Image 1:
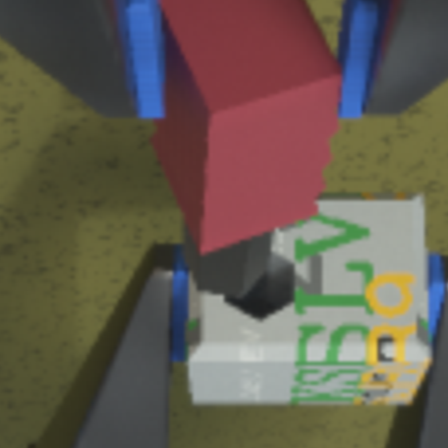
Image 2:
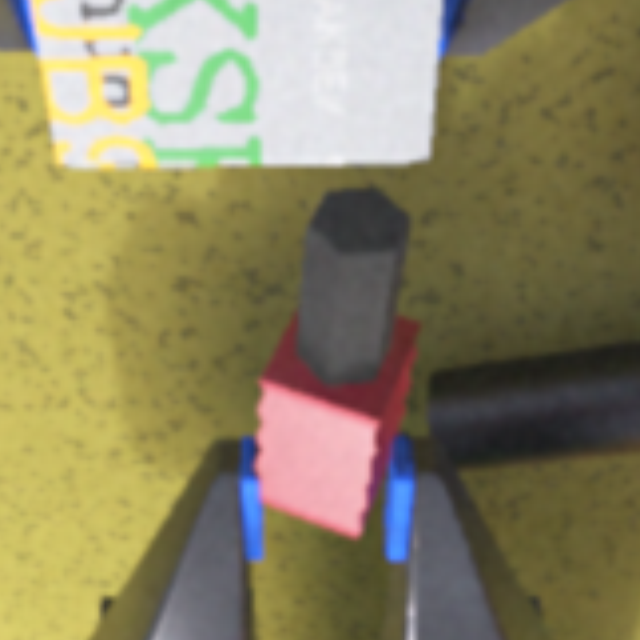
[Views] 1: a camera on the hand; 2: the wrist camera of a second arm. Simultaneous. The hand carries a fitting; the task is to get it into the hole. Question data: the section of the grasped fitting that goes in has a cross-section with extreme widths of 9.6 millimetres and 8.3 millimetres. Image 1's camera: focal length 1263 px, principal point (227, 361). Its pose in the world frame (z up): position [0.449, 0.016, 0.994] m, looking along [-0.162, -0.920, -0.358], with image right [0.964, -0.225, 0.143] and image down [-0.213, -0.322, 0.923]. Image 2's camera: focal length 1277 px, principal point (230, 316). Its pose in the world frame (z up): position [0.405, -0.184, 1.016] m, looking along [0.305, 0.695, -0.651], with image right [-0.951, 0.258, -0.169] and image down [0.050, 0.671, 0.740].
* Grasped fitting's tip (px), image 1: (225, 263)
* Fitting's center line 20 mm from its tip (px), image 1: (234, 168)
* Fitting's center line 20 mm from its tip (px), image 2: (341, 360)
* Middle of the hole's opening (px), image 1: (259, 282)
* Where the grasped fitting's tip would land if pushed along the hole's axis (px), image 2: (363, 118)
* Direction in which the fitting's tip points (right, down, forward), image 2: [0.01, -0.65, -0.76]
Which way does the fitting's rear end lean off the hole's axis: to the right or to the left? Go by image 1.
Right
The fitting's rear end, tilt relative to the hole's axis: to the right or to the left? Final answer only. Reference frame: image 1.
Right
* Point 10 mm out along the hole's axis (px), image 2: (314, 201)
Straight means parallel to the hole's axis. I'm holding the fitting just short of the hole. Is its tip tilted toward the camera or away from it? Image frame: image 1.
Toward the camera.
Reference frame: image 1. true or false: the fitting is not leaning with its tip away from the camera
true
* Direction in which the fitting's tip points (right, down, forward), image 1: [-0.05, 0.38, 0.92]
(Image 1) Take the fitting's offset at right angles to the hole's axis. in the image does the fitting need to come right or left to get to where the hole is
right
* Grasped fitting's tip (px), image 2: (359, 219)
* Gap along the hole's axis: 10.7 mm
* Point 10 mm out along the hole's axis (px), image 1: (260, 251)
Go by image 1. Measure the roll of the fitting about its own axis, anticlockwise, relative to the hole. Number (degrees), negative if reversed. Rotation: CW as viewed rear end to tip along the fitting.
21.9
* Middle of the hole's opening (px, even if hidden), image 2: (314, 107)
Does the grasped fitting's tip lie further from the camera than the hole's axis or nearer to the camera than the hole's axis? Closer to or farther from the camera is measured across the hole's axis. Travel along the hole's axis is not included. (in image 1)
Nearer
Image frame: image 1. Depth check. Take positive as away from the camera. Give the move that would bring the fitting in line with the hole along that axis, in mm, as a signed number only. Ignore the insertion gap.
+1.8
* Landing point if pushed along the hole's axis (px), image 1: (225, 296)
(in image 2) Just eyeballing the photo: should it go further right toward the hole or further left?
It should go further left.
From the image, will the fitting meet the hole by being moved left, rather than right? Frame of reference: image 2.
Yes
